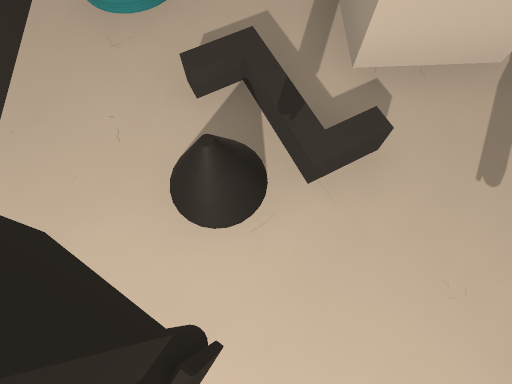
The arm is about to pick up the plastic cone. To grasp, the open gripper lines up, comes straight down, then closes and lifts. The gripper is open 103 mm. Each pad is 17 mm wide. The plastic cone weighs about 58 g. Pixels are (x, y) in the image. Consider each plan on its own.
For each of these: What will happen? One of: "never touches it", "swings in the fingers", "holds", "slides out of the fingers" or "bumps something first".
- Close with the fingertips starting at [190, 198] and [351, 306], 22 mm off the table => bumps something first
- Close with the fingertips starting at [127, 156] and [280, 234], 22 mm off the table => slides out of the fingers
